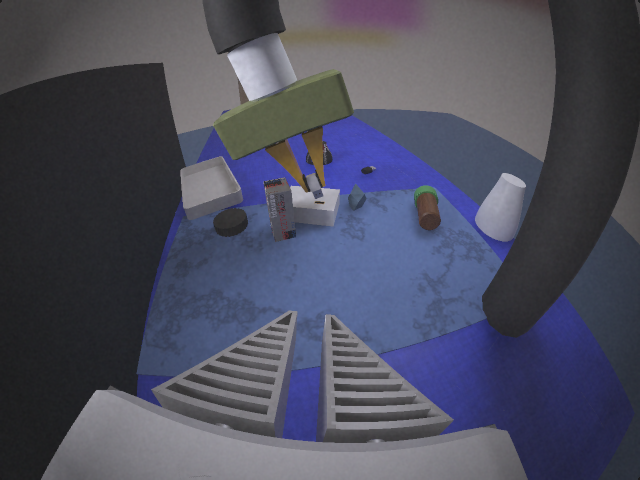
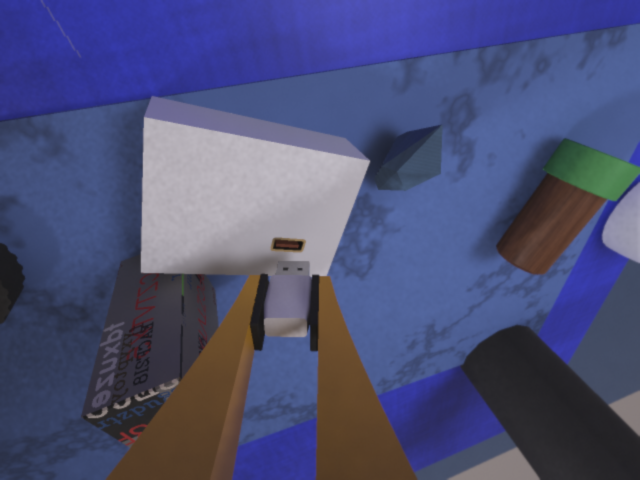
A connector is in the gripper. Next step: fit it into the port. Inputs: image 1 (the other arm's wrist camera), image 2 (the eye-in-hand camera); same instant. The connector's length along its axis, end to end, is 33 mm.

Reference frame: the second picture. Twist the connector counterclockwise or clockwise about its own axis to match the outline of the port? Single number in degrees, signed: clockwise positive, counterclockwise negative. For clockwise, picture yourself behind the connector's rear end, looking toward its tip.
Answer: 16
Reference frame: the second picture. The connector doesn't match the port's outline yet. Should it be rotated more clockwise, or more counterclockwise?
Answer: It should be rotated more clockwise.
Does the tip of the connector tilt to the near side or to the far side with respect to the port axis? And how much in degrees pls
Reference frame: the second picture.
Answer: 11° to the far side
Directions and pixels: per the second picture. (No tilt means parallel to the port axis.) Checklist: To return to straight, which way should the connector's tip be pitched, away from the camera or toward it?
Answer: The tip should be pitched 11° toward the camera.
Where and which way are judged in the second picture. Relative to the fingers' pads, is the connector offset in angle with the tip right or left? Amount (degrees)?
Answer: 0°
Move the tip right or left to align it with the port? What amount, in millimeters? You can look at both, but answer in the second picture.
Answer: 0.8 mm right
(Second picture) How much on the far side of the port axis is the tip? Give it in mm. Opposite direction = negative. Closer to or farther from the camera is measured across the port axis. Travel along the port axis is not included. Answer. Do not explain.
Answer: 2.4
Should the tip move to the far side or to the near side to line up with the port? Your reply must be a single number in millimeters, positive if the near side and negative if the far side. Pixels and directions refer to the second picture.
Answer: 2.4
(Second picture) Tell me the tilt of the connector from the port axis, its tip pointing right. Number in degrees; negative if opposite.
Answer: 16
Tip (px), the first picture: (319, 197)
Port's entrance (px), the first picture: (319, 202)
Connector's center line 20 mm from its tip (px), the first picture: (314, 184)
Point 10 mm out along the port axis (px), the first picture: (319, 196)
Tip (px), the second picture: (294, 265)
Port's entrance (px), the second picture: (288, 245)
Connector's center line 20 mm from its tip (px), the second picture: (289, 299)
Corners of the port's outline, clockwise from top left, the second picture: (275, 239), (303, 241), (301, 250), (272, 249)
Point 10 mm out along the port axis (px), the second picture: (294, 260)
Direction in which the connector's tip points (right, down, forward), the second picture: [0.01, -0.49, 0.87]
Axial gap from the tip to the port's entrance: 10.1 mm
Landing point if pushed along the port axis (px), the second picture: (288, 250)
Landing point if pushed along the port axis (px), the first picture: (319, 203)
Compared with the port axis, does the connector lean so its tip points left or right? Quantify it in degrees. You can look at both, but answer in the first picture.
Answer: 18° right
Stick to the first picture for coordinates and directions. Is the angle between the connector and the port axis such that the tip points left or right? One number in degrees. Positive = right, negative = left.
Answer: 18
